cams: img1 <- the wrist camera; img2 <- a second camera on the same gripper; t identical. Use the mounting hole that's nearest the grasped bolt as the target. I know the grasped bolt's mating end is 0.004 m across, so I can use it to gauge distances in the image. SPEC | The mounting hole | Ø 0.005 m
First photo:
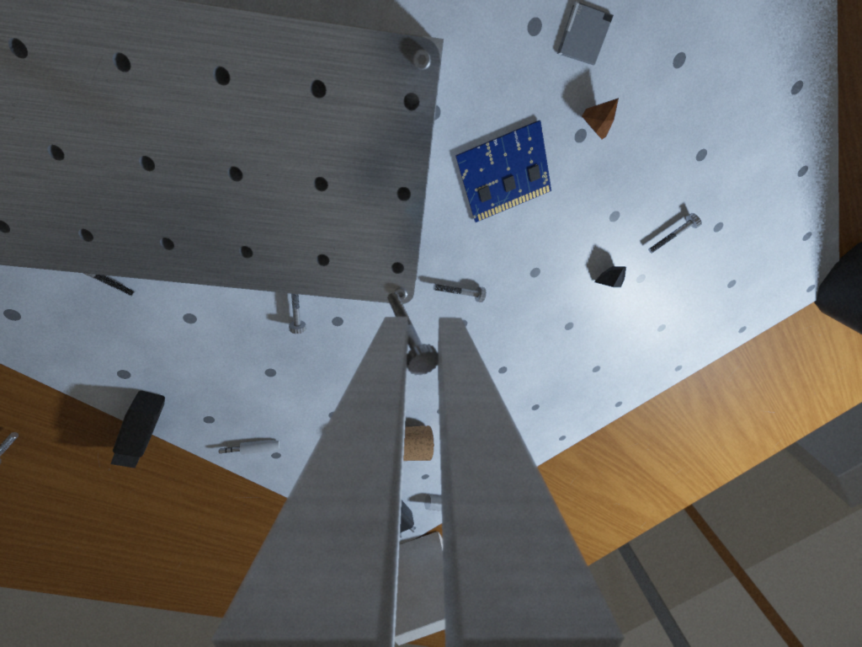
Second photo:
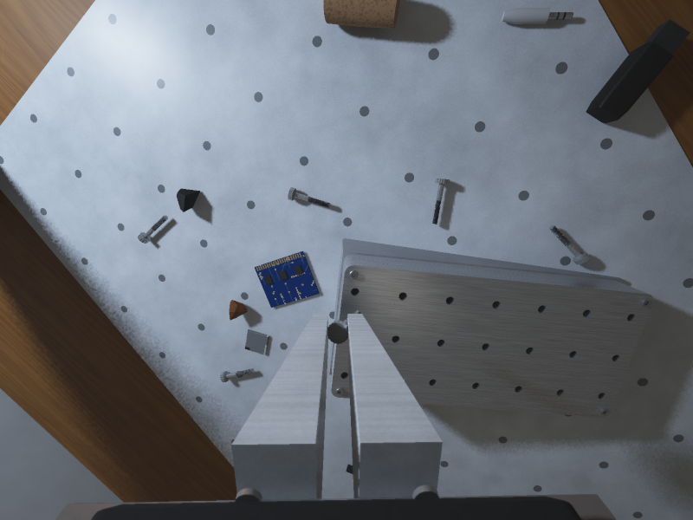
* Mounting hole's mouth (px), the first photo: (397, 268)
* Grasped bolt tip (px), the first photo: (392, 296)
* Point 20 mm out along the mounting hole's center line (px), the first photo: (394, 292)
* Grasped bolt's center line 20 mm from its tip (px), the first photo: (411, 336)
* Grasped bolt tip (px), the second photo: (357, 314)
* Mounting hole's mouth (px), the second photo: (355, 291)
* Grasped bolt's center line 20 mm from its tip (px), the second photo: (345, 325)
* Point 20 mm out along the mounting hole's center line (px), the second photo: (357, 305)
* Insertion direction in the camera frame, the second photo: [-0.03, -0.27, 0.96]
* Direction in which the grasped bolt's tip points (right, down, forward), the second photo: [0.31, -0.11, 0.94]
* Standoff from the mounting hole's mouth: 26.1 mm
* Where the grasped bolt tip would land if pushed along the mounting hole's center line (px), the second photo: (355, 295)
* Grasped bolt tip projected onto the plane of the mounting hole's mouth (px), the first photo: (397, 263)

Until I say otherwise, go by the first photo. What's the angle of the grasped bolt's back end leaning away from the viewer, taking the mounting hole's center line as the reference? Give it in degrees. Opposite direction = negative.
6.2

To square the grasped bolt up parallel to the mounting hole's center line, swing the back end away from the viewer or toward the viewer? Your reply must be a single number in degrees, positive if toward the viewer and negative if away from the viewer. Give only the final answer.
6.2

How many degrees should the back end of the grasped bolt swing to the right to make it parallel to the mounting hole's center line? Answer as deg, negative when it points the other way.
-20.8

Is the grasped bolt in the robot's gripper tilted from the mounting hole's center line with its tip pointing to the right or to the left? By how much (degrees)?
20.8° left

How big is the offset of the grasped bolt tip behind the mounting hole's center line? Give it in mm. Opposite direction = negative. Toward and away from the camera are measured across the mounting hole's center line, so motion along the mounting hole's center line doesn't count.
-2.0

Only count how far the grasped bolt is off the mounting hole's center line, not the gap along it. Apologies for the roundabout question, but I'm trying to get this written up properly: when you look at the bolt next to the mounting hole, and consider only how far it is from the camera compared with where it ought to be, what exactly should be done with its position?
Move it farther from the camera

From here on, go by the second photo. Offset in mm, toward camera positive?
-2.0 mm

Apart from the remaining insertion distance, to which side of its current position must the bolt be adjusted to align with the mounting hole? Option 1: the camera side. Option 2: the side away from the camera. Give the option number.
1
